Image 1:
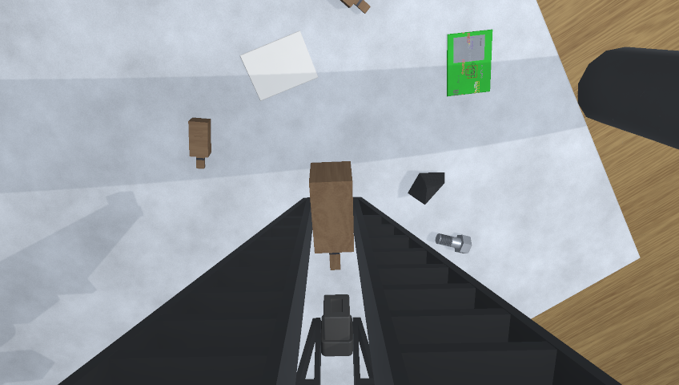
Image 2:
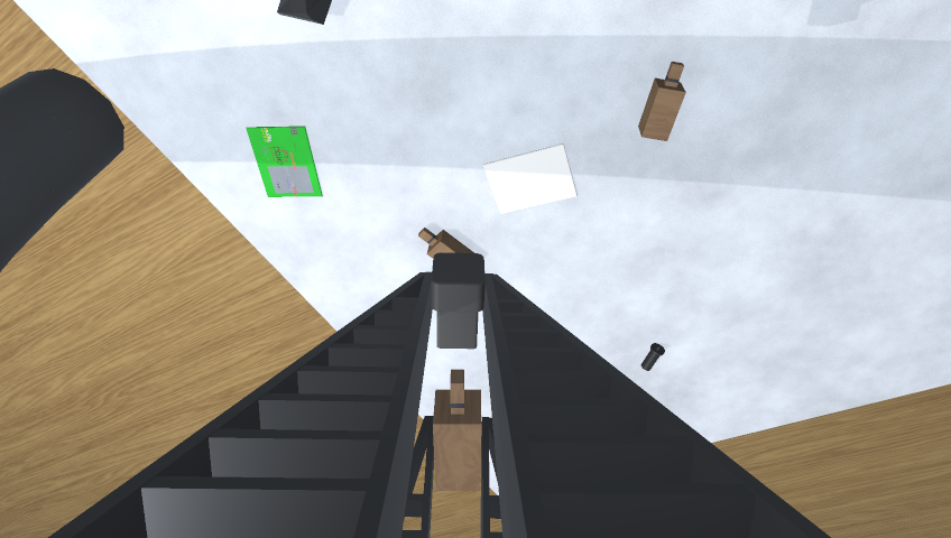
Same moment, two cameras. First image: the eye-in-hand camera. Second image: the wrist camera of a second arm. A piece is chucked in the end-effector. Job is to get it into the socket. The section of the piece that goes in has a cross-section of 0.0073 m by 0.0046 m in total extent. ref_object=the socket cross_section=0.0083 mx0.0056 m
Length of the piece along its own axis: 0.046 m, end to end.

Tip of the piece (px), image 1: (335, 264)
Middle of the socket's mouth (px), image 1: (336, 305)
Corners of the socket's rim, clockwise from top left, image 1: (330, 298), (342, 298), (342, 312), (330, 312)
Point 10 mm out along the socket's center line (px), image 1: (336, 289)
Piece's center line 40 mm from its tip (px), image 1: (331, 185)
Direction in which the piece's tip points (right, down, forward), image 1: [0.03, 0.86, 0.50]
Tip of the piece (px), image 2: (457, 376)
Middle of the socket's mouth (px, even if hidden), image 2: (457, 334)
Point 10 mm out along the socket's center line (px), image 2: (456, 359)
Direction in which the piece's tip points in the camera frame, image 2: [0.00, -0.86, -0.51]
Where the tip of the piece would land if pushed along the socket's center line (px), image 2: (458, 326)
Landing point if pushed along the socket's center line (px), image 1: (335, 298)

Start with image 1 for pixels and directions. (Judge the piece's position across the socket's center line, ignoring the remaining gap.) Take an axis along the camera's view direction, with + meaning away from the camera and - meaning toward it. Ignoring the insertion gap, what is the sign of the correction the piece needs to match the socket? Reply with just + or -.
-

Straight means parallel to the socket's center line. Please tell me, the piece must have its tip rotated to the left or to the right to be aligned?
To the left.

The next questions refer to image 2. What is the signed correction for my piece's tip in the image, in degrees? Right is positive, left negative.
2°

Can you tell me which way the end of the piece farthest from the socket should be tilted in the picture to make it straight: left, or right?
Left

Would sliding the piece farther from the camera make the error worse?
Yes

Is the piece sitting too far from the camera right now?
Yes
